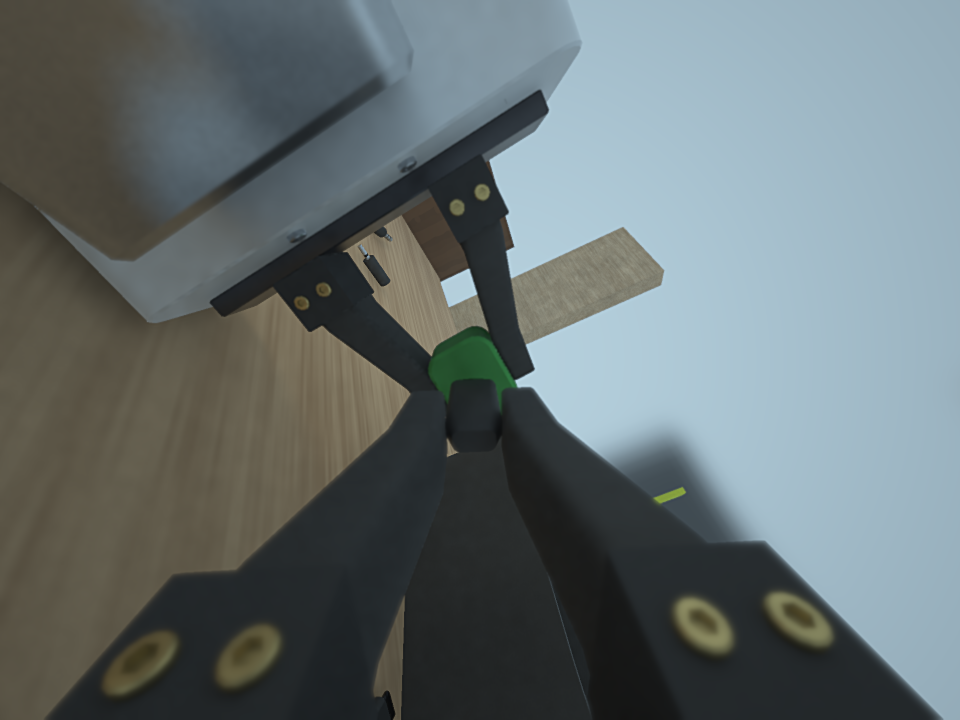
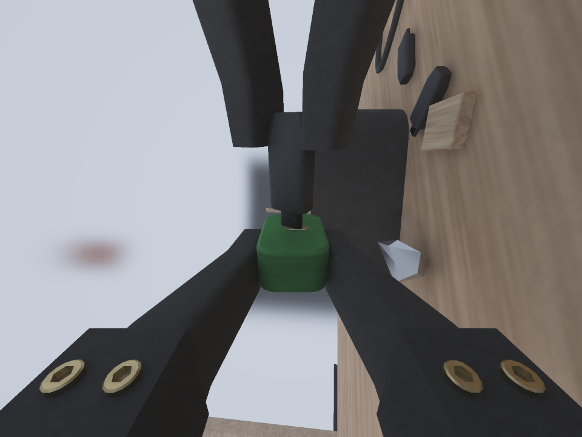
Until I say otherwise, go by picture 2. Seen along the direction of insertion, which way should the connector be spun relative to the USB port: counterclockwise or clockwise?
It should be spun counterclockwise.
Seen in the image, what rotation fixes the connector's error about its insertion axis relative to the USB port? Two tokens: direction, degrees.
anticlockwise 28
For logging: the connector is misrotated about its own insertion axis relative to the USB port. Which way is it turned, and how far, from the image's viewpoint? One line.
clockwise 28 degrees
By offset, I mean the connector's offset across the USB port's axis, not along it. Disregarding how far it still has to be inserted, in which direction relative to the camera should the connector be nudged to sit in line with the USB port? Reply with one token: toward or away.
away
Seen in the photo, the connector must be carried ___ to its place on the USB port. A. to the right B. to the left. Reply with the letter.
A
